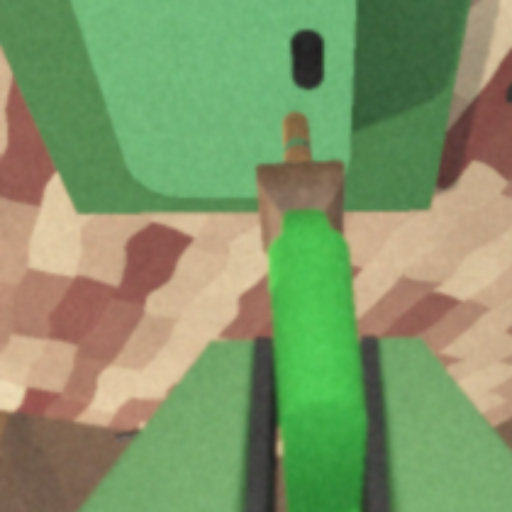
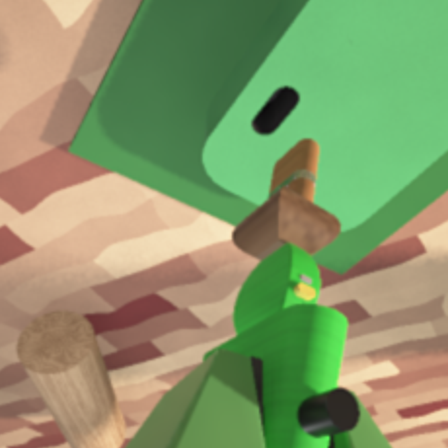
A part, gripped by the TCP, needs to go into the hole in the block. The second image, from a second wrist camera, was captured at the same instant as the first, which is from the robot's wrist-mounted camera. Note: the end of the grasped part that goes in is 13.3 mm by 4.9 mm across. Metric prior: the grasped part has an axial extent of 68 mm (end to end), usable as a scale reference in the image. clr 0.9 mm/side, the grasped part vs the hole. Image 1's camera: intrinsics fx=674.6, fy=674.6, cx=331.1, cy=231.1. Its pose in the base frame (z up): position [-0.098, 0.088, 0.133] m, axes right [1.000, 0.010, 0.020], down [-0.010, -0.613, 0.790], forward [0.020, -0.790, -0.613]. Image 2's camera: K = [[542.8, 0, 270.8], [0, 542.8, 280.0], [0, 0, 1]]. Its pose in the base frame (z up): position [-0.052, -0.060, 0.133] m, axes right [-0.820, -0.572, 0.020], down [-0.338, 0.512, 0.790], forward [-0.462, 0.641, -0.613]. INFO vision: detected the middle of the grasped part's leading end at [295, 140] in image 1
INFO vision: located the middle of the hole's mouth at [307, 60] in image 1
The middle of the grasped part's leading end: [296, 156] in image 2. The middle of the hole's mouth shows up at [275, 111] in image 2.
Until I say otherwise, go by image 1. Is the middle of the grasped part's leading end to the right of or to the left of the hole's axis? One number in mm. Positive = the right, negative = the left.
-2

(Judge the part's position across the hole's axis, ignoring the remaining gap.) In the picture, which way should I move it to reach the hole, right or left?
right
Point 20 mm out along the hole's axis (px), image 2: [277, 167]
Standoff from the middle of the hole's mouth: 19 mm
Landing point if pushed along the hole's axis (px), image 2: [292, 104]
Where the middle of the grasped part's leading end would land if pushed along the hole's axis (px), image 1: [297, 75]
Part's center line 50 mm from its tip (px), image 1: [313, 350]
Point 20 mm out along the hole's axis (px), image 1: [307, 129]

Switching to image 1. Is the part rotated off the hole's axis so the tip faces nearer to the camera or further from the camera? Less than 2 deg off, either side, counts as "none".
Further

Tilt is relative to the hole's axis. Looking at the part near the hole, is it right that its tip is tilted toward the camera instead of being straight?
No
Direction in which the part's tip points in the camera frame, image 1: [-0.09, -0.67, 0.74]

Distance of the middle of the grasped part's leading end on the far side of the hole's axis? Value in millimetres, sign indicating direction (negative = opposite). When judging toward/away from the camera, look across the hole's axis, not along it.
4

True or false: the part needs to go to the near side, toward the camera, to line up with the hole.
True

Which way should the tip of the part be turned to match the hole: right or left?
Right

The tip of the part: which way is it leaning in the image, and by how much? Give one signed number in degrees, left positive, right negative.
3°

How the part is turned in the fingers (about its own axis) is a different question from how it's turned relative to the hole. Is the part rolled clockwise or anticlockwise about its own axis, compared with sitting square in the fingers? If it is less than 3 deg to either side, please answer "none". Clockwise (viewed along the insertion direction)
none

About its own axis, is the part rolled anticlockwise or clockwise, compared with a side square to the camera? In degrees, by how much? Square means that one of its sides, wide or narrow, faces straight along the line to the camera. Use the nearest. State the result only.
Clockwise, 2 deg

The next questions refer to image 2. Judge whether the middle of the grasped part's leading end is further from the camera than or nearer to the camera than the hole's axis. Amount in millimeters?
Nearer, 2 mm
